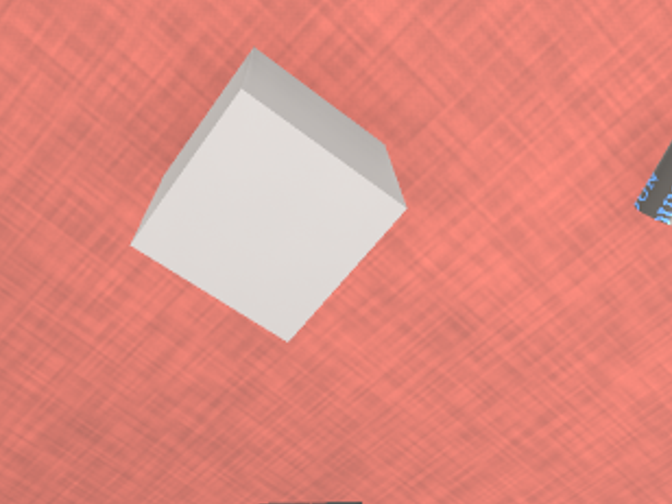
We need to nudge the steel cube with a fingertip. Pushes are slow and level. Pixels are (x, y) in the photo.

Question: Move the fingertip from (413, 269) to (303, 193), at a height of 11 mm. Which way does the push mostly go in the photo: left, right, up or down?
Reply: left

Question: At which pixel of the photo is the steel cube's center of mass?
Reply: (270, 189)

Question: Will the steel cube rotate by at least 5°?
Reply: No.
